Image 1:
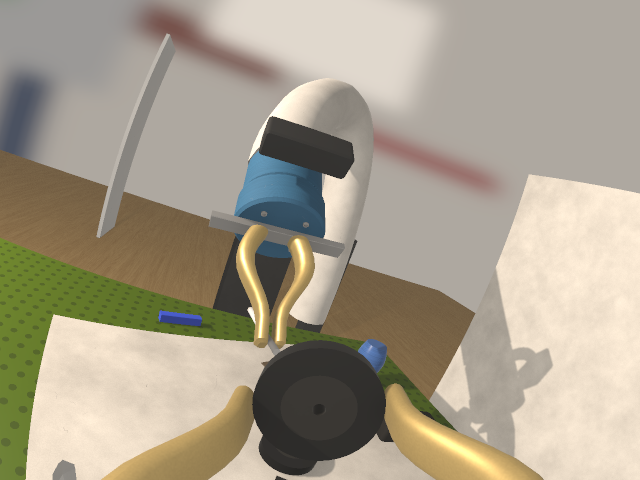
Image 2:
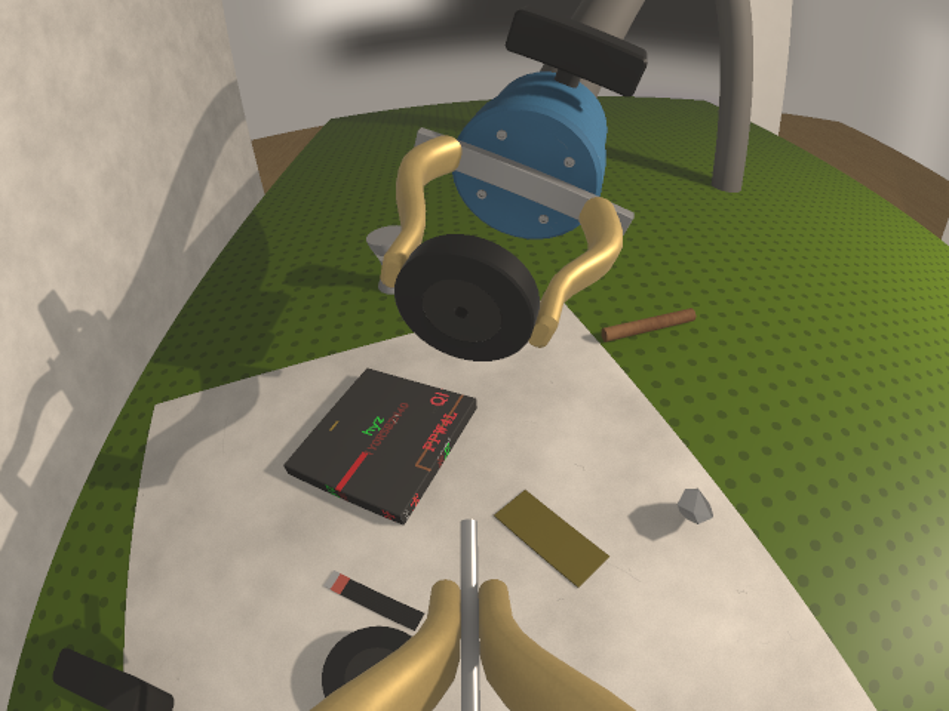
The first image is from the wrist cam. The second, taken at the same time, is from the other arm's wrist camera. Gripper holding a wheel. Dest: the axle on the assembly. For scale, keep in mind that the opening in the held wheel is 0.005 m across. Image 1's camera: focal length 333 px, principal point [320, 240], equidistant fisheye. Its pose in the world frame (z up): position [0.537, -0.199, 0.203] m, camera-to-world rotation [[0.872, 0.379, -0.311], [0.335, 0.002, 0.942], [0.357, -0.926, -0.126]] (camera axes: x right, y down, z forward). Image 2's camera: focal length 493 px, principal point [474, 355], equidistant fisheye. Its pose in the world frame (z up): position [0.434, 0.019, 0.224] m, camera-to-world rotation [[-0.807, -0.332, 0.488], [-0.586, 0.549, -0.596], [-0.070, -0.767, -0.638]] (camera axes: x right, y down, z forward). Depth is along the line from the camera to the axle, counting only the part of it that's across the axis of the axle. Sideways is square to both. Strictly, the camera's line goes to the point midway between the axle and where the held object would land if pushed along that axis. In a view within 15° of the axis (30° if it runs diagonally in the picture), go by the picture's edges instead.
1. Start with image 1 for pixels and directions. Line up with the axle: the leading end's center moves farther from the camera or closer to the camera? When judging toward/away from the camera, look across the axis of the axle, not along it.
Farther
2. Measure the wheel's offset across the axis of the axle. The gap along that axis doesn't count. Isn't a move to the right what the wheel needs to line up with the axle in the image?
No
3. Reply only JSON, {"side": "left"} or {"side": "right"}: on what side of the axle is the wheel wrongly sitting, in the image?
{"side": "right"}
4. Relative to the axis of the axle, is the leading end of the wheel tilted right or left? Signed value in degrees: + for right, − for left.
16
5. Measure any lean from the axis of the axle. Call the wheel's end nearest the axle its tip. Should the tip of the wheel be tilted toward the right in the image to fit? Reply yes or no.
no
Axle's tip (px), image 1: [276, 352]
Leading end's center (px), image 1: [319, 397]
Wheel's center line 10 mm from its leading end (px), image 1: [319, 409]
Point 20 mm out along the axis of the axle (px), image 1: [284, 364]
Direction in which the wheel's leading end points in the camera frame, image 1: [-0.01, 0.00, 1.00]
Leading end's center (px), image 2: [461, 312]
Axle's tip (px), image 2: [468, 521]
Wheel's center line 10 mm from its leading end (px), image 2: [469, 293]
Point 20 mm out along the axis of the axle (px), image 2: [468, 454]
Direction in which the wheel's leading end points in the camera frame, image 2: [-0.28, 0.72, -0.63]
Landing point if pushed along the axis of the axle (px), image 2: [460, 517]
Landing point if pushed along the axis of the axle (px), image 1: [281, 347]
